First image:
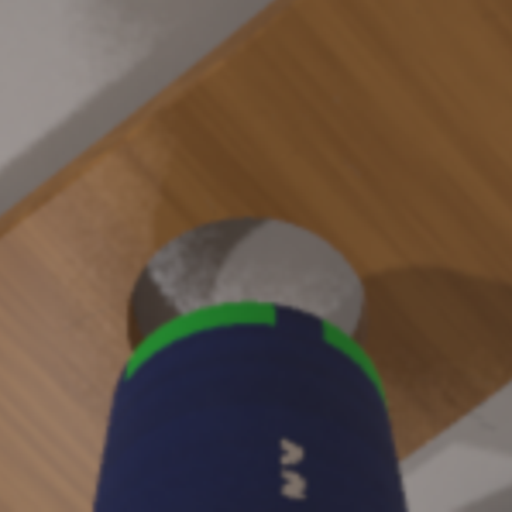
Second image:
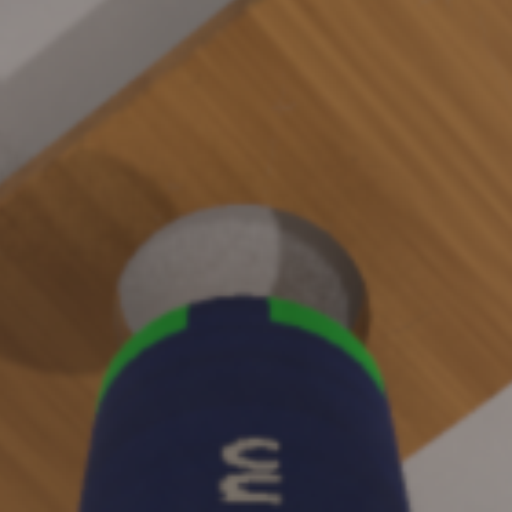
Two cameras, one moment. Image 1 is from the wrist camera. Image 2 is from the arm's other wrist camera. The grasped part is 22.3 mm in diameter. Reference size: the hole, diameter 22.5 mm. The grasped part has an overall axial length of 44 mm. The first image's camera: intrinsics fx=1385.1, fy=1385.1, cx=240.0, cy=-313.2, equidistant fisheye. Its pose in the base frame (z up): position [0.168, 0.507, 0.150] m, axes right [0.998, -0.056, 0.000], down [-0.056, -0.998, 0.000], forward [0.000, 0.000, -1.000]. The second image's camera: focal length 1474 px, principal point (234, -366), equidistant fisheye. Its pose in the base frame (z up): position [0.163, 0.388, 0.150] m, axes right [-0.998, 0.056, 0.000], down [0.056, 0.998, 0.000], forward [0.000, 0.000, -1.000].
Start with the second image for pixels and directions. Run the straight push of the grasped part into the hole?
Yes. It's lined up and straight, so guide it straight in.
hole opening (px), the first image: (247, 325)
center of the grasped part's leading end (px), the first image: (248, 420)
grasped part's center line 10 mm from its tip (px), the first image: (249, 484)
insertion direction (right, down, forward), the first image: [0.00, 0.00, 1.00]
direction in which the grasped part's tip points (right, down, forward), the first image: [0.00, 0.00, 1.00]
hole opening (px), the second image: (242, 320)
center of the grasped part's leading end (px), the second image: (242, 421)
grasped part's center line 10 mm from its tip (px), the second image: (243, 490)
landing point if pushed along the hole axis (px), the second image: (241, 320)
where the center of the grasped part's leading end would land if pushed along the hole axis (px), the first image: (247, 325)
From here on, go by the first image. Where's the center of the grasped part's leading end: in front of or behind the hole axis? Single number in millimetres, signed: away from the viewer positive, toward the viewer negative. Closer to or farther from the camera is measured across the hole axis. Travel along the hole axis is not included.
0.0
